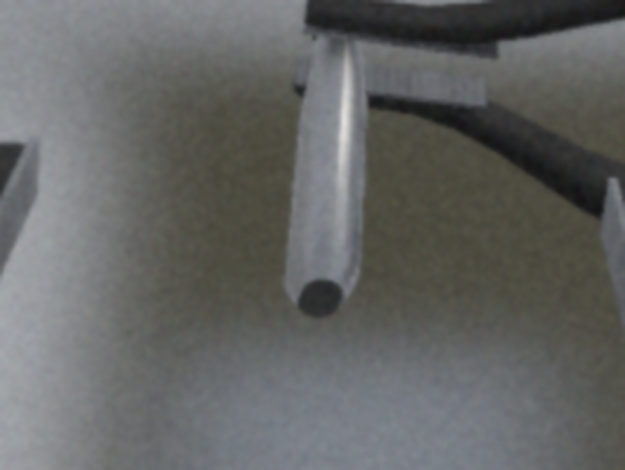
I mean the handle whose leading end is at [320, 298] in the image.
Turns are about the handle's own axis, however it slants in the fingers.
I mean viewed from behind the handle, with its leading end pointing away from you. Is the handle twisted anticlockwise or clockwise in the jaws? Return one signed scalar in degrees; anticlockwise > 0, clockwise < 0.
+7

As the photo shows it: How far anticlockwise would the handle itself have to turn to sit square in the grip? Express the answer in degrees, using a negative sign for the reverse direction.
+7
